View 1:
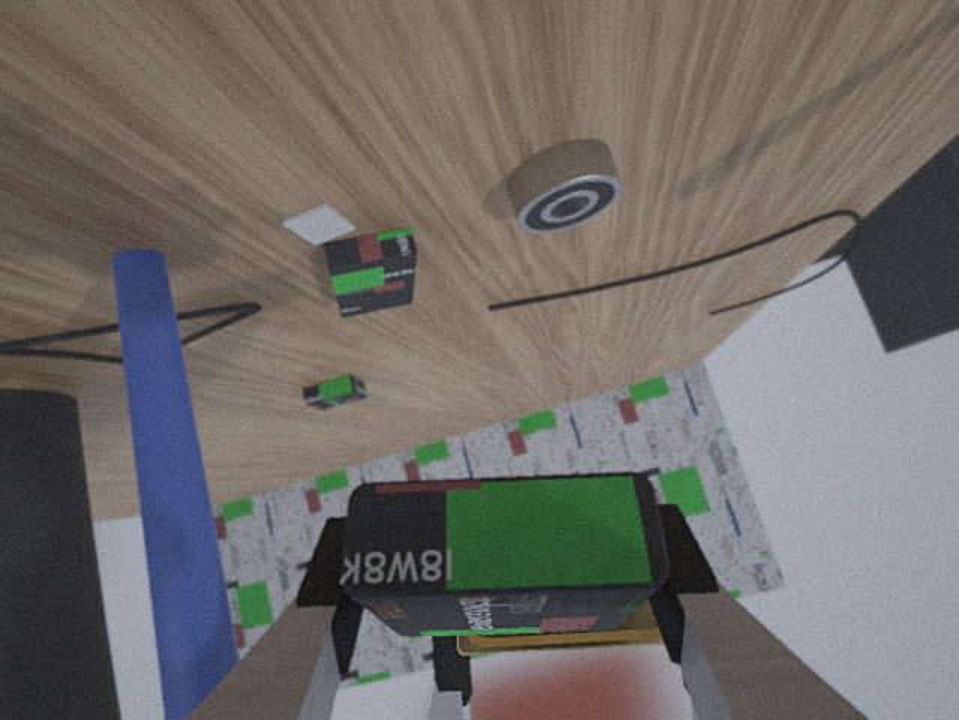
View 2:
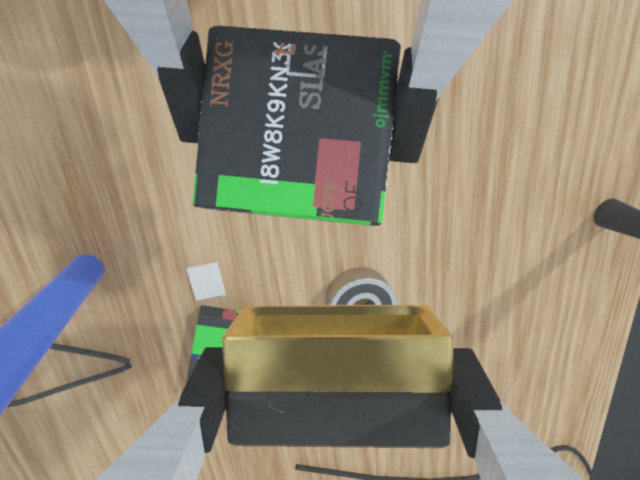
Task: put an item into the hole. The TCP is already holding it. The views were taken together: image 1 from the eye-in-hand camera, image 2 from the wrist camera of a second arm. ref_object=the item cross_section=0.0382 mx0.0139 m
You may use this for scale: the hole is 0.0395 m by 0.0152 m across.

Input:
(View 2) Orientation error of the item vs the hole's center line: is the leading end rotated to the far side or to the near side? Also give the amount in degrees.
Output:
near side, 6°
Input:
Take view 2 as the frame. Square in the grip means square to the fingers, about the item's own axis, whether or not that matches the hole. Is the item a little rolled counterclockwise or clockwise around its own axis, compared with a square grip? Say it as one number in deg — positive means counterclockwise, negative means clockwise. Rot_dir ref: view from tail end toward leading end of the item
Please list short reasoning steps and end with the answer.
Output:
Across its leading end, its midline runs from [202, 208] to [376, 225]
Square in the fingers, that would run from [202, 208] to [376, 225]
So it's rolled about 0°
=> 0
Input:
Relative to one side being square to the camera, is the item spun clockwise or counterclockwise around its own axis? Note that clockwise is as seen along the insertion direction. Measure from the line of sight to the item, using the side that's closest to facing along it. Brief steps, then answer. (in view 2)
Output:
Across its leading end, its midline runs from [202, 208] to [376, 225]
Square to the camera, that would run from [199, 207] to [375, 226]
So it's rolled about 7° clockwise
=> clockwise
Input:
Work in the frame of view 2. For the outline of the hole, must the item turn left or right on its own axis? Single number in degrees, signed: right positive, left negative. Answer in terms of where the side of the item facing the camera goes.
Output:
1
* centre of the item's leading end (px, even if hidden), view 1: [504, 589]
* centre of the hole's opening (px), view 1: [564, 592]
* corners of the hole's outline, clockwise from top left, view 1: [467, 560], [656, 546], [671, 627], [470, 639]
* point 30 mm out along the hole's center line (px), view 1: [559, 579]
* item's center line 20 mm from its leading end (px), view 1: [503, 561]
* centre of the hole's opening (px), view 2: [335, 319]
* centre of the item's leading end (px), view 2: [288, 217]
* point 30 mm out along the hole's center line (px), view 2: [334, 180]
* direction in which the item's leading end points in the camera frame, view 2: [-0.10, 0.99, 0.03]
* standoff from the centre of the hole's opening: 22.5 mm
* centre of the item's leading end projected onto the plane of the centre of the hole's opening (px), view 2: [291, 319]
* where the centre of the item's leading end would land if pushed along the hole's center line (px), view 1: [517, 597]
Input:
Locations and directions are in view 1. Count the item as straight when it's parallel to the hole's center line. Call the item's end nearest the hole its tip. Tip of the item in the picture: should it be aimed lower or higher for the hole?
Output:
higher
